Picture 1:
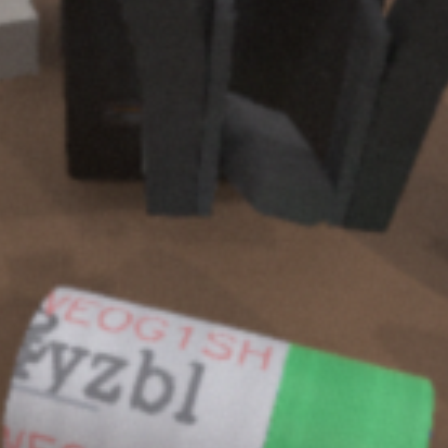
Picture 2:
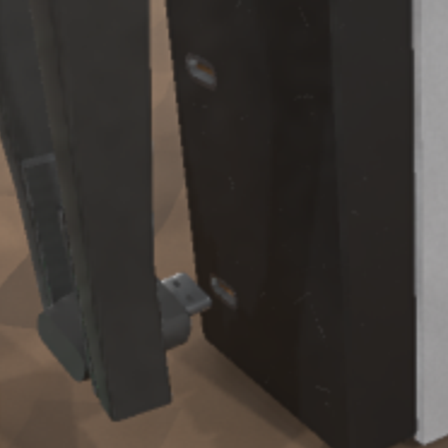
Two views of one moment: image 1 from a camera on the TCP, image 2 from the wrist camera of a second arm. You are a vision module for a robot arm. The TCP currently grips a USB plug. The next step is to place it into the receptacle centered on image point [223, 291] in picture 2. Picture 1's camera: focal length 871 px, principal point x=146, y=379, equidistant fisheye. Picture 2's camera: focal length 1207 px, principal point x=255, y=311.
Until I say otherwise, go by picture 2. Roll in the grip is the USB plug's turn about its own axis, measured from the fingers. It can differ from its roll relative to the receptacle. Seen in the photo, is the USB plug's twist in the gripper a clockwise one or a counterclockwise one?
It's a clockwise twist.
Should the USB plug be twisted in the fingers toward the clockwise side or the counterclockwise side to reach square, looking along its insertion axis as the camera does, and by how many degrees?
the counterclockwise side, 23 degrees
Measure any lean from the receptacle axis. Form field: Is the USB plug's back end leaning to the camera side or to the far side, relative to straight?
The back end leans 12° to the camera side.
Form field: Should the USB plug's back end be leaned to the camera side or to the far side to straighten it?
The back end should be leaned 12° to the far side.
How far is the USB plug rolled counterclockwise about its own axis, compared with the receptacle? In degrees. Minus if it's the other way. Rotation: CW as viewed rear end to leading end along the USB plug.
-24
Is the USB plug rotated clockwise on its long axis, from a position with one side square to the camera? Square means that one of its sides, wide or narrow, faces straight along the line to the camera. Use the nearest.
no
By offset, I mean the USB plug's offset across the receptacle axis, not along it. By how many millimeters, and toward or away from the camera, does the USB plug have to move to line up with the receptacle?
17.8 mm away from the camera.
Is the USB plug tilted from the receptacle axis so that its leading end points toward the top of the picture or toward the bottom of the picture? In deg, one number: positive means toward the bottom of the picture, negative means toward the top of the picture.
-3
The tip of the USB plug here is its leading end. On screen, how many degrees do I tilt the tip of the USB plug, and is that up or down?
3°, down
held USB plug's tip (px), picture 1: x=229, y=100
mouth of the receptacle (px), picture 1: x=133, y=112
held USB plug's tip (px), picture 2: x=196, y=289
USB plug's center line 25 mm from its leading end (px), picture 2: x=73, y=341
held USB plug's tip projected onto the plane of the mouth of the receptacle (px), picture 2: x=258, y=268
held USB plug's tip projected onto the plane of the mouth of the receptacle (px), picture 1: x=220, y=61
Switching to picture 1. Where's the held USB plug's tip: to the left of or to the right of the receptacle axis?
right
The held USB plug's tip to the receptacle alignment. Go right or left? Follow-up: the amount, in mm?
left, 16.0 mm
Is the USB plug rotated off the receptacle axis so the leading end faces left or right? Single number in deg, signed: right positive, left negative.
-12
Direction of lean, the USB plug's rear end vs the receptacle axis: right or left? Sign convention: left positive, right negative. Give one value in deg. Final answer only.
-12
